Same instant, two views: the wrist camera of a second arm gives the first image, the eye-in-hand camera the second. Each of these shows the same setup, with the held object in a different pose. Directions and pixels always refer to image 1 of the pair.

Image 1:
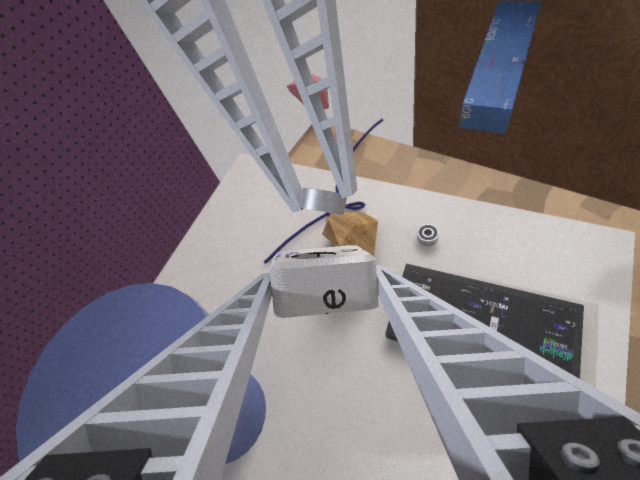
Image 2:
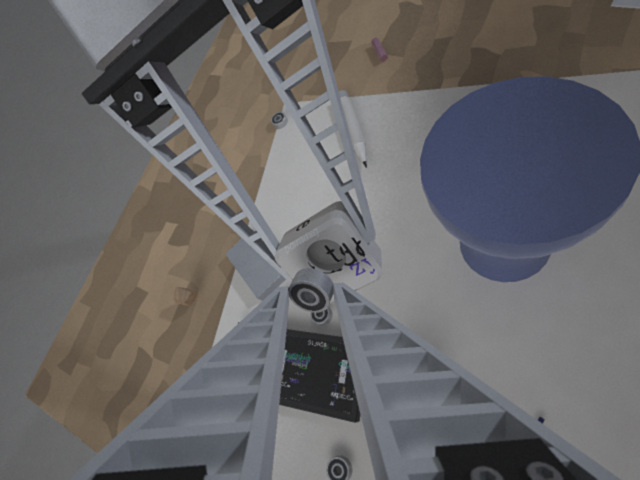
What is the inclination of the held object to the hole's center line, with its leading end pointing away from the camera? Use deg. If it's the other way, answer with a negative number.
-1.1
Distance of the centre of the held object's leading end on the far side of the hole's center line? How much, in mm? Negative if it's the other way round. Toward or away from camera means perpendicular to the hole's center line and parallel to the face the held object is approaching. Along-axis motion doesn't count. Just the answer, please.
1
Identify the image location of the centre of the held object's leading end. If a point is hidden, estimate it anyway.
(321, 211)
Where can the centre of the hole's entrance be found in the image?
(313, 255)
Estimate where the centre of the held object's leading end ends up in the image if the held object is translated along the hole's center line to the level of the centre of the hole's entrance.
(324, 253)
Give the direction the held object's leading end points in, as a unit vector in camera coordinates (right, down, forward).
[-0.17, 0.98, 0.08]

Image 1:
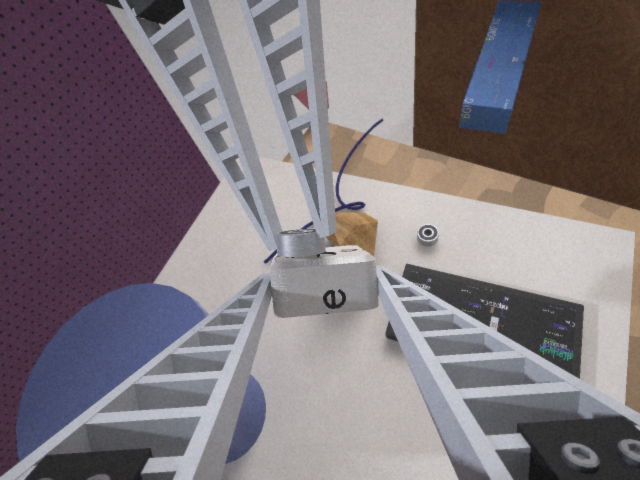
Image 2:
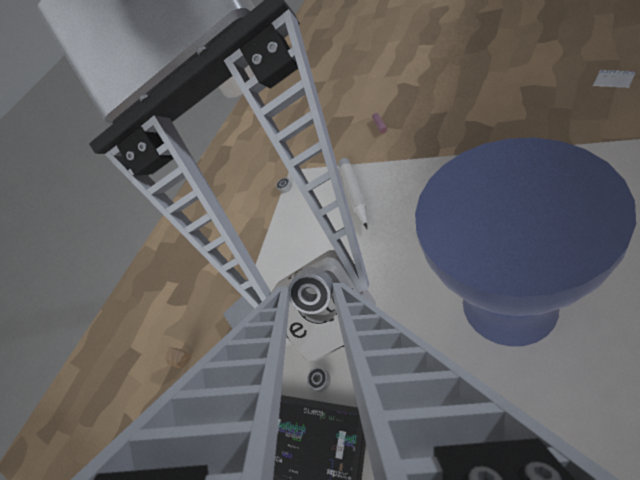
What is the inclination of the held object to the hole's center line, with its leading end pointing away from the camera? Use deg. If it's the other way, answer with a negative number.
1.7
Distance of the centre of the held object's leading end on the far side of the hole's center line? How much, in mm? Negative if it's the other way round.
-10
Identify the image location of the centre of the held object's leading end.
(301, 252)
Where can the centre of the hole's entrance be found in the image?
(313, 255)
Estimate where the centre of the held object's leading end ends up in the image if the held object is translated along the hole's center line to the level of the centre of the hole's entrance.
(302, 259)
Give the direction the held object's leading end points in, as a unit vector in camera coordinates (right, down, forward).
[0.07, 0.99, 0.13]

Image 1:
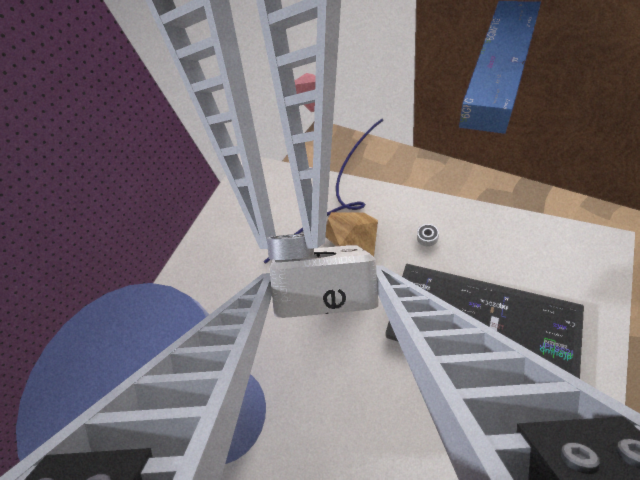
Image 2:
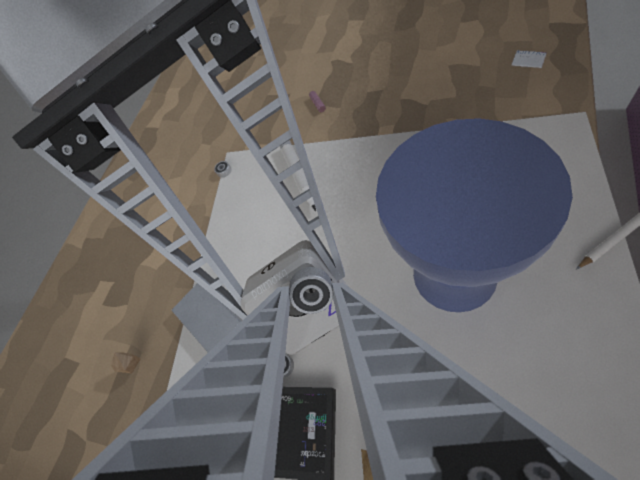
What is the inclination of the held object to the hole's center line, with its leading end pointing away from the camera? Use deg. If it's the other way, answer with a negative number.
0.0
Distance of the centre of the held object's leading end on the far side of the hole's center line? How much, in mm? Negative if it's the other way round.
-2
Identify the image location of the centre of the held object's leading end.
(291, 256)
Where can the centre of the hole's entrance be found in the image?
(313, 255)
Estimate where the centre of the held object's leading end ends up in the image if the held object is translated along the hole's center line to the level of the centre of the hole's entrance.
(291, 257)
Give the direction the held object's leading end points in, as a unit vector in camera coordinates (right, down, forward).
[0.08, 0.99, 0.10]
